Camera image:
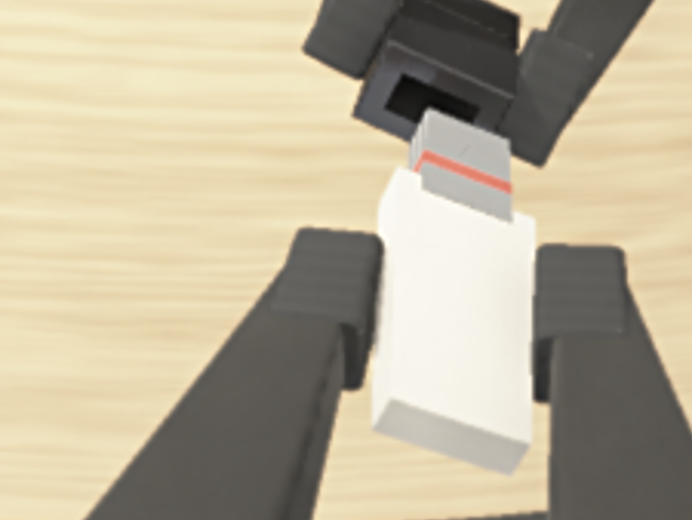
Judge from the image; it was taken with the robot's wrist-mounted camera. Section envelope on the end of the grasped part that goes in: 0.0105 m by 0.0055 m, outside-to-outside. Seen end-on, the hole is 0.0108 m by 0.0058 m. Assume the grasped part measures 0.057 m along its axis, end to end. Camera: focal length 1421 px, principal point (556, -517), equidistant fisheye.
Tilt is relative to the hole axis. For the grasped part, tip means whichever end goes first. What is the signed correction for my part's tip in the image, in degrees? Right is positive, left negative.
3°
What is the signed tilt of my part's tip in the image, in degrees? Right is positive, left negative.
-3°
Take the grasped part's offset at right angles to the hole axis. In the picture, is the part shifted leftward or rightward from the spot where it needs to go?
It's shifted rightward.
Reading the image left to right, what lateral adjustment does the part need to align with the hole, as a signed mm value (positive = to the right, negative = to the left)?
-3.9 mm
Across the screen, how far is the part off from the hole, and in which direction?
3.9 mm to the right
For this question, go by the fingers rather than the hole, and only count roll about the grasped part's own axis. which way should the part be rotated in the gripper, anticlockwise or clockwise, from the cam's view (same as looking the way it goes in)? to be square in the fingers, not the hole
anticlockwise
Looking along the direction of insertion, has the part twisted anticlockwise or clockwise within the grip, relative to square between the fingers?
clockwise
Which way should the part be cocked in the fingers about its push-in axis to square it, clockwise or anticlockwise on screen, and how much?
anticlockwise, 22°
